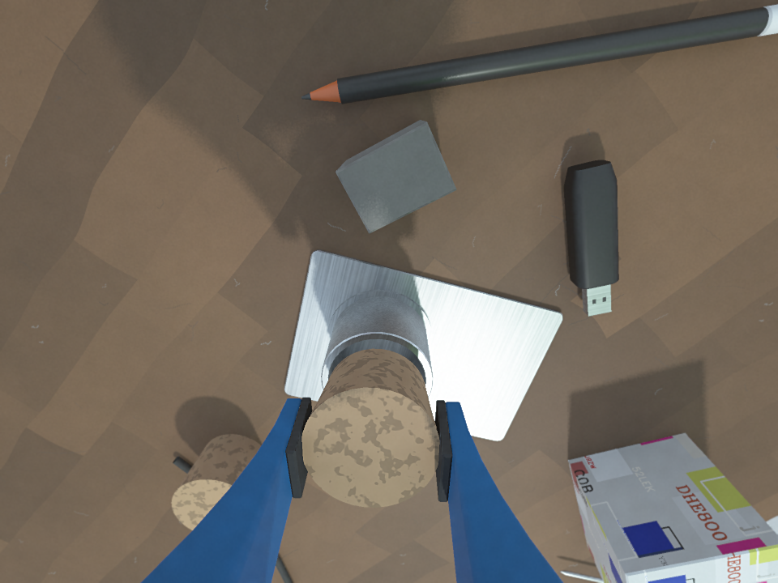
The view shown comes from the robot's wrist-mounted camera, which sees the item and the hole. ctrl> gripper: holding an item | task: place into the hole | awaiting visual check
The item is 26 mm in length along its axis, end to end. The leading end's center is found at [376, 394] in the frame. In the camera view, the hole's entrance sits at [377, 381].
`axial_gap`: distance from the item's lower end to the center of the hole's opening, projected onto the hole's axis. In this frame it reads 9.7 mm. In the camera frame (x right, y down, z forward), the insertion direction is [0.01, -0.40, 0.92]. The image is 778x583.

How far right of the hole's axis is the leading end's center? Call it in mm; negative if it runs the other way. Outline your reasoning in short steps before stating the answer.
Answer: Leading end at [376, 394], hole at [377, 381]
Gap along the axis ≈ 9.7 mm
Pushed straight in, it lands at [377, 375]
Its miss has a component of 0.1 px right
Scale that way ≈ 3.07 px/mm
Offset = 0.1 / 3.07 = 0.0 mm
=> 0.0
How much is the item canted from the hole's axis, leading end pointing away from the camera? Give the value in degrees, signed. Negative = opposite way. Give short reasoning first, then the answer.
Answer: Leading end at [376, 394]
20 mm back along its center line: [372, 434]
If it were straight, that would be at [373, 443]
The difference has a component of 8.6 px toward the camera
At about 2.99 px/mm, that's 8.6 / 2.99 = 2.9 mm
Its rear end leans asin(2.9 / 20) = 8° that way, so its leading end points away from the camera
=> 8
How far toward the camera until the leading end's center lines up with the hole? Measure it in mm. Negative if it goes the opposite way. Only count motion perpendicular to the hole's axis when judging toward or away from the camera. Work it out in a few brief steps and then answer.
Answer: Leading end at [376, 394], hole at [377, 381]
Gap along the axis ≈ 9.7 mm
Pushed straight in, it lands at [377, 375]
Its miss has a component of 5.9 px toward the camera
Scale that way ≈ 2.54 px/mm
Offset = 5.9 / 2.54 = 2.3 mm
=> -2.3
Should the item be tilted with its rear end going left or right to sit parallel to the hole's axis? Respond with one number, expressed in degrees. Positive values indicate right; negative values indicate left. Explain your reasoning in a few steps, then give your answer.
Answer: Leading end at [376, 394]
20 mm back along its center line: [372, 434]
If it were straight, that would be at [373, 443]
The difference has a component of 1.9 px left
At about 3.9 px/mm, that's 1.9 / 3.9 = 0.5 mm
Its rear end leans asin(0.5 / 20) = 1° that way, so its leading end points right
=> 1
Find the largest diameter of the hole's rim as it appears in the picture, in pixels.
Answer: 98
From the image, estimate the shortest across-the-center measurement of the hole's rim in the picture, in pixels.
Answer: 80
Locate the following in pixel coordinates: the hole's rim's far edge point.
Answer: [374, 420]
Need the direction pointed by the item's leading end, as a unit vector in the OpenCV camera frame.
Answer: [0.03, -0.27, 0.96]
